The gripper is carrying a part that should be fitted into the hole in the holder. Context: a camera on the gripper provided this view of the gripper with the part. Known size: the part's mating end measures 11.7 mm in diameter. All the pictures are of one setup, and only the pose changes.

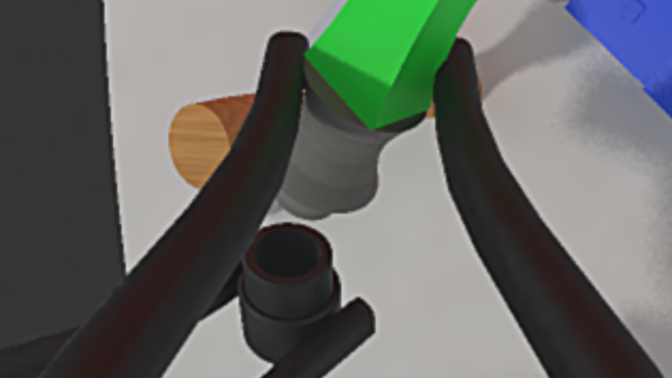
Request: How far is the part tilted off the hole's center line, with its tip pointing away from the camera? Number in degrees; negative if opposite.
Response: +4
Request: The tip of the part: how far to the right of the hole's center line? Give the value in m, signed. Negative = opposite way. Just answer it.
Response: +0.003
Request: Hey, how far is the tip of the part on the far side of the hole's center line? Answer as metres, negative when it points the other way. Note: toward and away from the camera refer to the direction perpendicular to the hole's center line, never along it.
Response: +0.001
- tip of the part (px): (303, 195)
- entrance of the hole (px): (287, 252)
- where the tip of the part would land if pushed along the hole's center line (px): (305, 247)

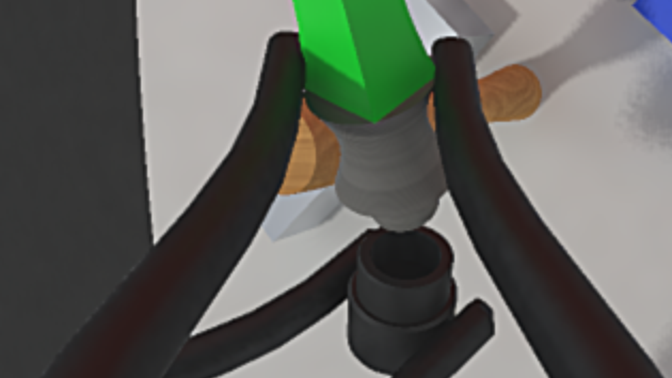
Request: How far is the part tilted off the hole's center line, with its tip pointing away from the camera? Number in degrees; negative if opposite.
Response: +1
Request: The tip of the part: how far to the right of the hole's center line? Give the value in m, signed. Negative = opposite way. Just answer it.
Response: -0.001
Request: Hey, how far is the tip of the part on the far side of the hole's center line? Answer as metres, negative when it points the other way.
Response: +0.006
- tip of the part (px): (405, 207)
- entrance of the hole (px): (405, 253)
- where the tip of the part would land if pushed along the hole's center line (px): (404, 231)

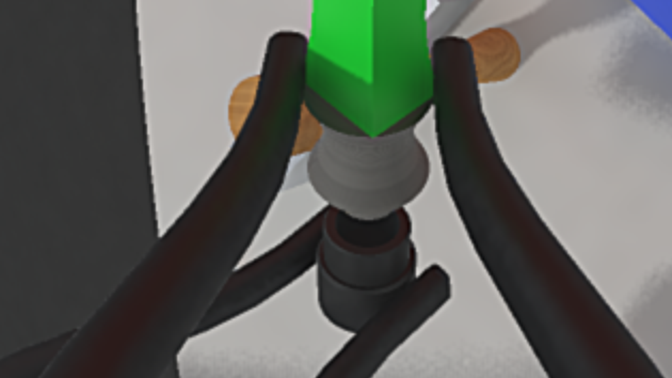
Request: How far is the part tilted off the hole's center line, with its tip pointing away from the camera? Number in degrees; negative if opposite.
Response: +6
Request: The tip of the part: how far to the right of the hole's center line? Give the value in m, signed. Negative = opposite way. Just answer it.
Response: 0.000
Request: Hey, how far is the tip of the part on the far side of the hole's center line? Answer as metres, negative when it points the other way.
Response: -0.002
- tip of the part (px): (368, 194)
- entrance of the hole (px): (367, 223)
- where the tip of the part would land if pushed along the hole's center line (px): (367, 229)
